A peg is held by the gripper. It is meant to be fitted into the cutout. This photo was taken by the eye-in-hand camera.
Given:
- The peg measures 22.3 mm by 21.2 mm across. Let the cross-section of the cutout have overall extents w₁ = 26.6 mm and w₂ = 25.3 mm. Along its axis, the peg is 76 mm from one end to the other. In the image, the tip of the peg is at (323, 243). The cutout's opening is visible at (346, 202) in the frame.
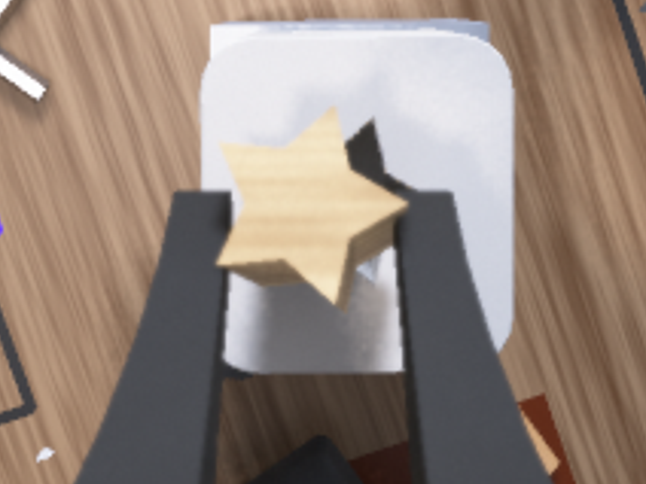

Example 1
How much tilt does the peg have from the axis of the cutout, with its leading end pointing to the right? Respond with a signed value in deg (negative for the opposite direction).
2
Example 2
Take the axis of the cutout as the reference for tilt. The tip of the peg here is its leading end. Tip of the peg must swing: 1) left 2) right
1
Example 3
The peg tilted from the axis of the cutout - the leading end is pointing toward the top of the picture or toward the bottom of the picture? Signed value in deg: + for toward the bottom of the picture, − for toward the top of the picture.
12
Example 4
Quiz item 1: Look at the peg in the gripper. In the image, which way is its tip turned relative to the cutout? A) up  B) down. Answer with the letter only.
B
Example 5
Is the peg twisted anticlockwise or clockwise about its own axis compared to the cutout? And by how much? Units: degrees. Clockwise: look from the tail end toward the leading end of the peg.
clockwise, 1°
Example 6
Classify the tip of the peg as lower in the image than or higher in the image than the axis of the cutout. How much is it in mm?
lower, 5.8 mm
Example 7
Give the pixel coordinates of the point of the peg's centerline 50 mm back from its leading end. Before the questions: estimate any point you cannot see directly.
(311, 220)
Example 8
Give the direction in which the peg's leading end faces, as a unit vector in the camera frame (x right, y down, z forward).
[0.04, 0.13, 0.99]
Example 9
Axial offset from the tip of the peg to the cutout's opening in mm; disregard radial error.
Unclear from nearly end-on: roughly 0 to 10 mm. A look from the side would settle it.
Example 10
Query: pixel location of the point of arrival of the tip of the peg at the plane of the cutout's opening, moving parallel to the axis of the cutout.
(323, 238)
